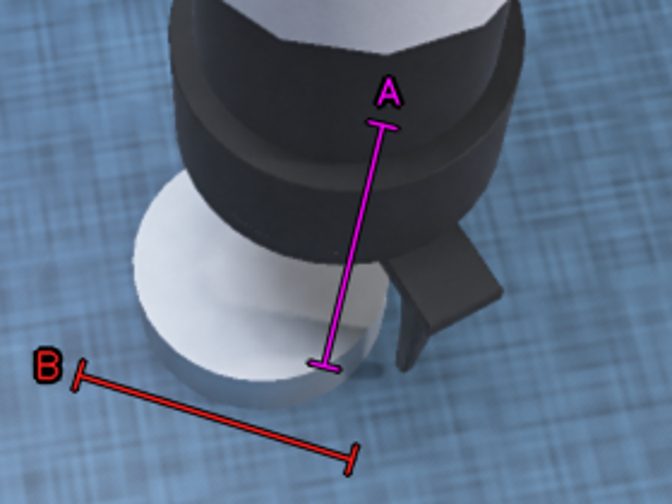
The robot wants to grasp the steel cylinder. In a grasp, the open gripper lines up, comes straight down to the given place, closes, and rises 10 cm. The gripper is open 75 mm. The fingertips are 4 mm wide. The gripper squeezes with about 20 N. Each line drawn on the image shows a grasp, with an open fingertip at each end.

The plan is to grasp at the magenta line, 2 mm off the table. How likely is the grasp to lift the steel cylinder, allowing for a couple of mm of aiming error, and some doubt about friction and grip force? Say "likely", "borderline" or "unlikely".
unlikely
